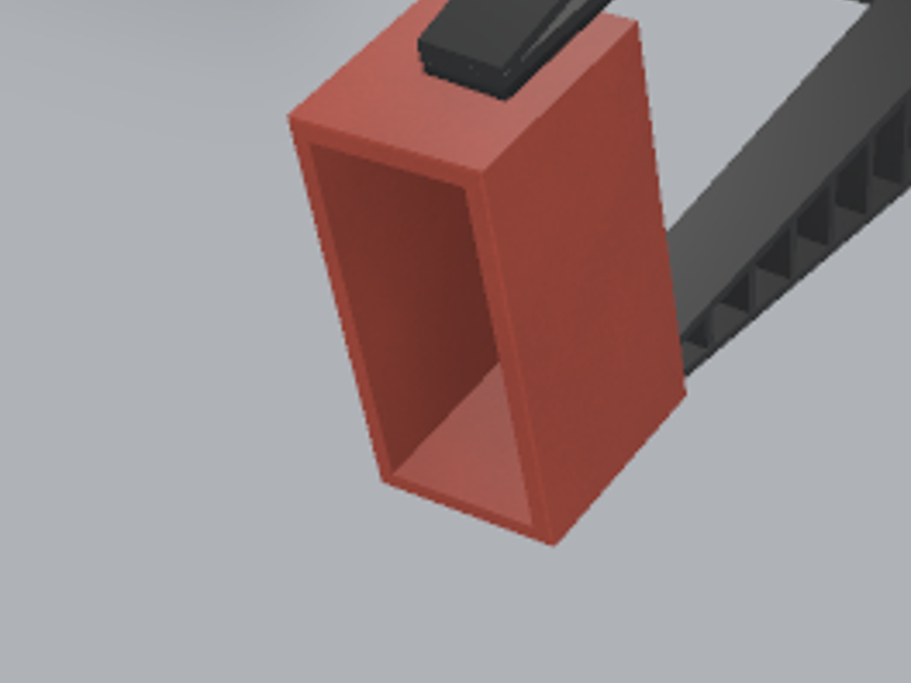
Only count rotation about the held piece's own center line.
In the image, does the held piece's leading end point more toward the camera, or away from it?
toward
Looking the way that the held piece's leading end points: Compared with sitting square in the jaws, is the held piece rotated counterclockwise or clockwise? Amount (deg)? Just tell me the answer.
clockwise, 4.9 deg
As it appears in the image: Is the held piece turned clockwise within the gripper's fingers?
no
